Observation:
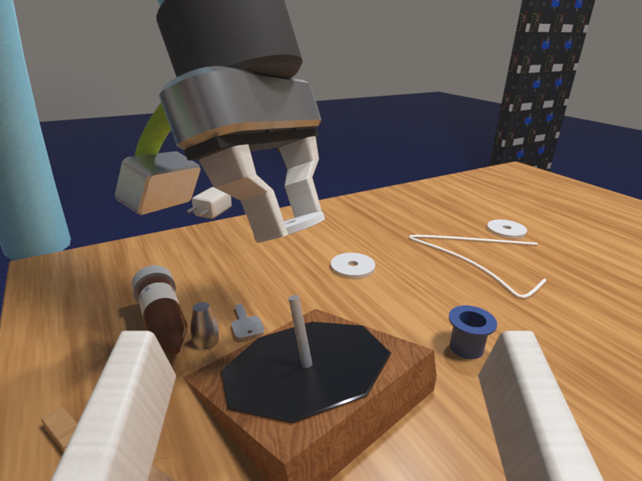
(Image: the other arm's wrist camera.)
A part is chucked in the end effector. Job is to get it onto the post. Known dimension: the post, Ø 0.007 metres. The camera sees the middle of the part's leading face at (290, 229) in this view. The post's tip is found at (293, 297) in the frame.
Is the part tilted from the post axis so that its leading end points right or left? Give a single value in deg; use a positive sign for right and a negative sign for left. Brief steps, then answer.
Leading end at (290, 229)
10 mm back along its center line: (285, 214)
If it were straight, that would be at (287, 214)
The difference has a component of 2.1 px left
At about 1.62 px/mm, that's 2.1 / 1.62 = 1.3 mm
Its back end leans asin(1.3 / 10) = 7° that way, so its leading end points right
Final answer: 7
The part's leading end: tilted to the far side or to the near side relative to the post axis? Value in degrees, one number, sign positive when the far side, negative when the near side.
-7
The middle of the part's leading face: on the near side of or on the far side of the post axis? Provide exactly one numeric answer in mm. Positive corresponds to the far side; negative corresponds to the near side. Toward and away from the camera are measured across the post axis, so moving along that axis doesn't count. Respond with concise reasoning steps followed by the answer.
Leading end at (290, 229), post at (293, 297)
Gap along the axis ≈ 42.4 mm
Pushed straight on, it lands at (302, 292)
Its miss has a component of 3.7 px to the far side
Scale that way ≈ 0.59 px/mm
Offset = 3.7 / 0.59 = 6.3 mm
Final answer: 6.3
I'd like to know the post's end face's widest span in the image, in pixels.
11
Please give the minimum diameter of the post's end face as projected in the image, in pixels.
4
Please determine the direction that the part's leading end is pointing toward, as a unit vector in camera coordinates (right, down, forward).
[0.30, 0.94, 0.17]
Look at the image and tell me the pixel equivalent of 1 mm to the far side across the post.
0.6
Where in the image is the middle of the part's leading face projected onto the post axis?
(281, 233)
